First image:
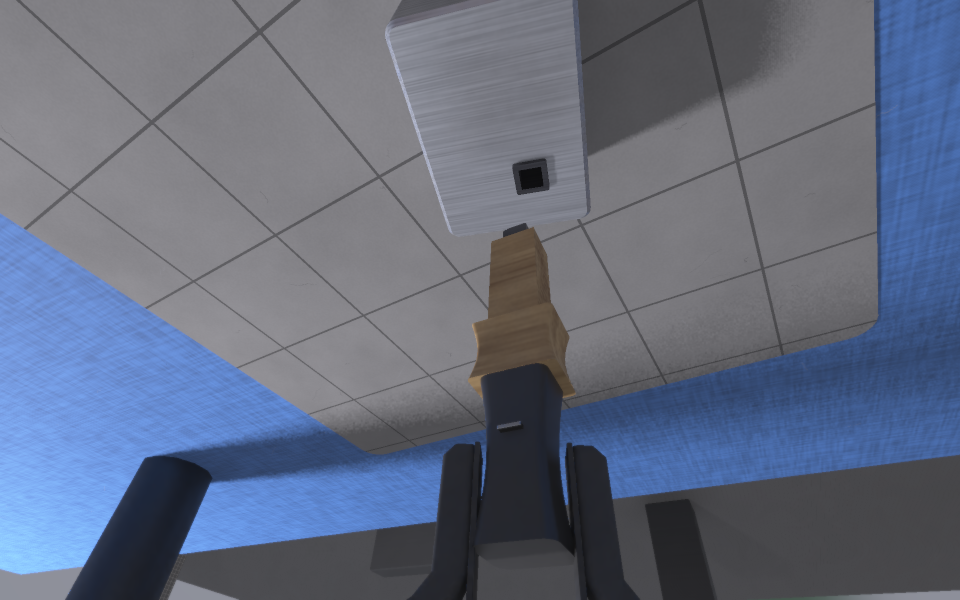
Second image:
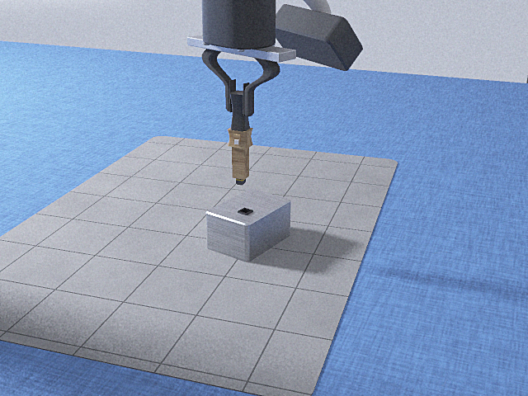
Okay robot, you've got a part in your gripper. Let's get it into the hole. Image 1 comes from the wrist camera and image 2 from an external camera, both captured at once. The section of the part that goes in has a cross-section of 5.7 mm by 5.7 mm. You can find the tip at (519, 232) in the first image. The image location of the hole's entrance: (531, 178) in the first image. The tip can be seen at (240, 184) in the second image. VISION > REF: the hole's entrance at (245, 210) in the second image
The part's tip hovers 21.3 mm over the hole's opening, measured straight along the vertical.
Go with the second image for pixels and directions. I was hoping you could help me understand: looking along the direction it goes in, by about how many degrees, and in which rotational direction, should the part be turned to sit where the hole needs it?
13° clockwise
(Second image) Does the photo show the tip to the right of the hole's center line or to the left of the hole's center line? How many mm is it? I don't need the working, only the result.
3.3 mm left
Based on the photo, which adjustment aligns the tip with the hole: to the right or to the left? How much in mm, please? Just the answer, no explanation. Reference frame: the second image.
3.3 mm right
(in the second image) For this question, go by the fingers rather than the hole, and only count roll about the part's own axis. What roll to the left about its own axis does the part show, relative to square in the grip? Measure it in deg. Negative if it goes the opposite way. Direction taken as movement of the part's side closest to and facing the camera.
-21
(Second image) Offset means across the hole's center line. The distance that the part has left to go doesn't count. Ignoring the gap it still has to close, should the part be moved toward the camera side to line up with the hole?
Yes
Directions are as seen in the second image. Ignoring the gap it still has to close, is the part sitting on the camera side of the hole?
No
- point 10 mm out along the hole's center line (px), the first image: (532, 200)
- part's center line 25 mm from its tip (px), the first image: (520, 310)
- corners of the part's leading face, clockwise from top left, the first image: (507, 228), (524, 222), (530, 236), (514, 241)
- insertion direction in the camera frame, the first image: [0.06, -0.72, 0.69]
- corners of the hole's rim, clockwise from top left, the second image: (240, 211), (244, 208), (250, 210), (246, 212)
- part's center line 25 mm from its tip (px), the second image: (240, 152)
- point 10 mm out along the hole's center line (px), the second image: (245, 198)
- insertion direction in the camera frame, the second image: [0.00, 0.92, 0.38]
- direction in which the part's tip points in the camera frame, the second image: [0.00, 0.92, 0.38]
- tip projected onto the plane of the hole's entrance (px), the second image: (241, 209)
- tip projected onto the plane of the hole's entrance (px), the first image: (518, 183)
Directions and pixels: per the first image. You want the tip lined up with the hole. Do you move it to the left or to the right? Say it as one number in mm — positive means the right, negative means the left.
3.4
